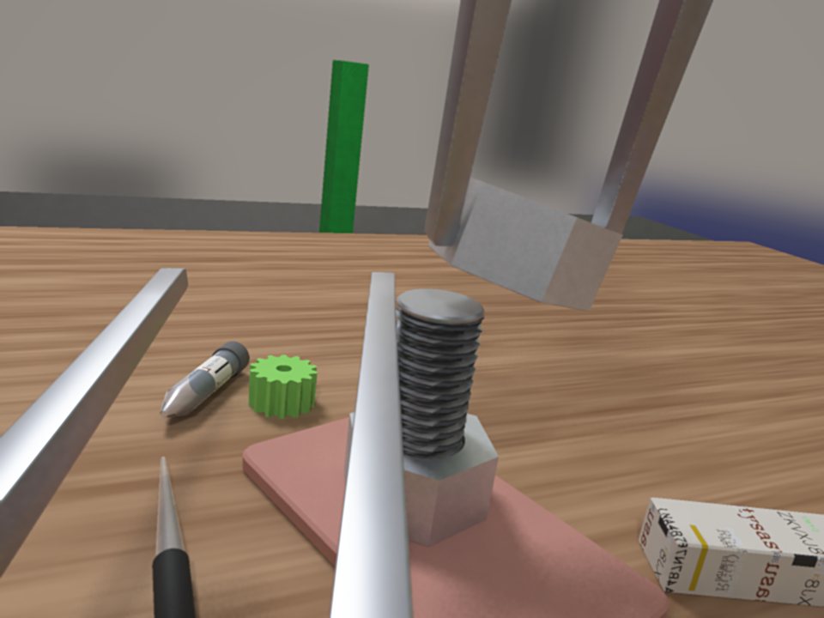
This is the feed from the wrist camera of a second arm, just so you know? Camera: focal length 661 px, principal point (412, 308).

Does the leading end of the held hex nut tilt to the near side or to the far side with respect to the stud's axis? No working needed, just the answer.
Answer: near side
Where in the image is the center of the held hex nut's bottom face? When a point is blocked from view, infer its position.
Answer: (506, 278)
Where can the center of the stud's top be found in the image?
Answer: (441, 302)
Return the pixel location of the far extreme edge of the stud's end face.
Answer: (444, 290)
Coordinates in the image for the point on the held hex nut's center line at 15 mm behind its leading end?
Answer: (528, 222)
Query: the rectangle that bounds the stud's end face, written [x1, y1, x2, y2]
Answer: [399, 288, 482, 317]
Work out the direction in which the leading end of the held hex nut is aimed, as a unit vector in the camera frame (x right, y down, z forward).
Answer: [-0.35, 0.91, 0.21]
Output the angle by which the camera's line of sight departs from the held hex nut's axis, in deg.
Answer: 83
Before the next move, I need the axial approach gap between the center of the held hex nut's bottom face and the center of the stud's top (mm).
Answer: 8.9
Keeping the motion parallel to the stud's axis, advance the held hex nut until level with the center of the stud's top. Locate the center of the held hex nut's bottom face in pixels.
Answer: (500, 310)
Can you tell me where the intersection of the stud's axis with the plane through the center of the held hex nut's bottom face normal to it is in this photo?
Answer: (445, 269)
